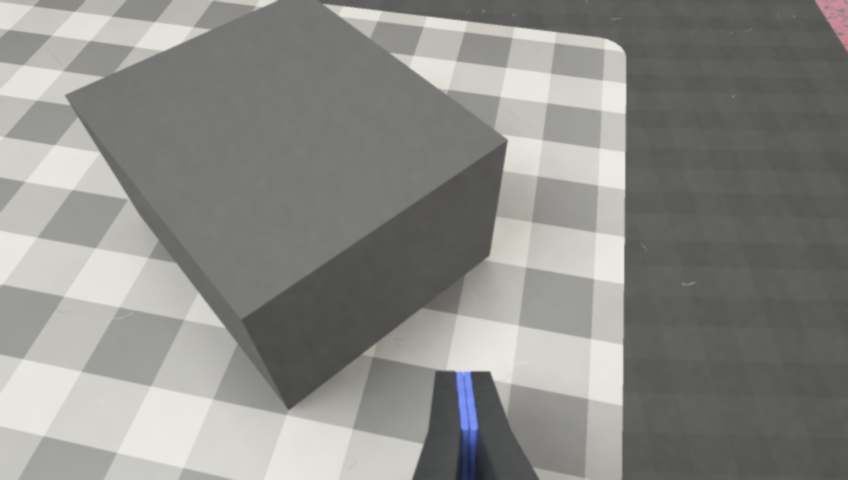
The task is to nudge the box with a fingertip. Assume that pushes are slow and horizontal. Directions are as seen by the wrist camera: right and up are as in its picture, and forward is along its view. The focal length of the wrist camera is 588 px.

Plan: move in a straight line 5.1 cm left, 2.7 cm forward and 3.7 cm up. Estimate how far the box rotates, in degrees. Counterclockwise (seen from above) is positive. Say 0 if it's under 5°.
-14
